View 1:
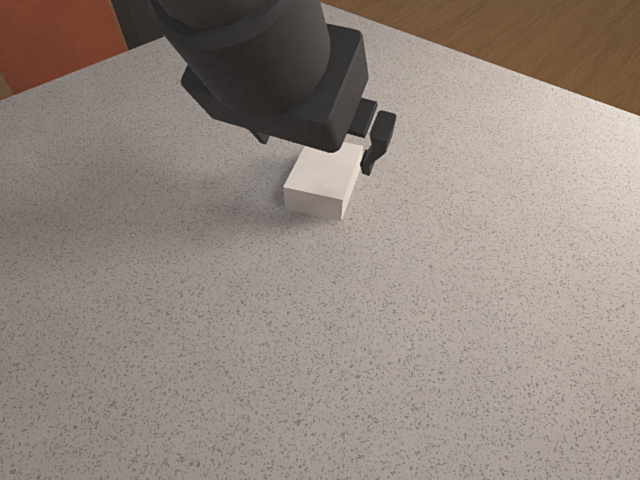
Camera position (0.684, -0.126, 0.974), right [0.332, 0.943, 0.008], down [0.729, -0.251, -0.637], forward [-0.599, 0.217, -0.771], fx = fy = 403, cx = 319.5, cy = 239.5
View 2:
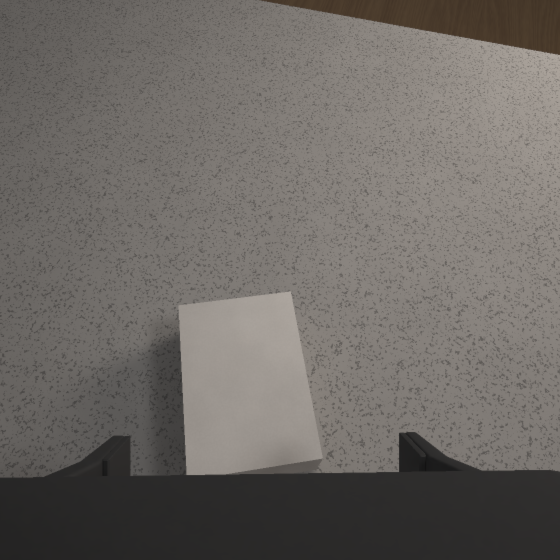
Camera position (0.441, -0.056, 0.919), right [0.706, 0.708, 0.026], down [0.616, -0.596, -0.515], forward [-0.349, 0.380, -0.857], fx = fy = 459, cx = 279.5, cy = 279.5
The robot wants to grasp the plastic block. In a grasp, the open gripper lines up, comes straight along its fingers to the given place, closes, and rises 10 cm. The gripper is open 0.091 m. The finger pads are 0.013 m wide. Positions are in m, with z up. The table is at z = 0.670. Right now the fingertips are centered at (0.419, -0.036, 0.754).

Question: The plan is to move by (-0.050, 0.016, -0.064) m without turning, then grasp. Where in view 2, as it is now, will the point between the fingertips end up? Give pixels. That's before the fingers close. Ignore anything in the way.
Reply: (220, 382)

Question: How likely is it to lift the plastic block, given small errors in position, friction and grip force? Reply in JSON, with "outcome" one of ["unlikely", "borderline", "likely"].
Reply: {"outcome": "borderline"}
